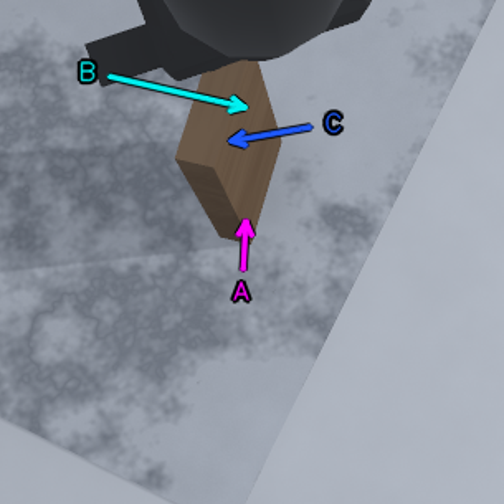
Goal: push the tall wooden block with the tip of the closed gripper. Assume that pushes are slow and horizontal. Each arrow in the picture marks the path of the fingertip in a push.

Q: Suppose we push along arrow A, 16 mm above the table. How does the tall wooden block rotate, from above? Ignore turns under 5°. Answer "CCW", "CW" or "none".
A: none

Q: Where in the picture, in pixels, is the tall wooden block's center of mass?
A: (234, 149)

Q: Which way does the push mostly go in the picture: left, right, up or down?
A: up
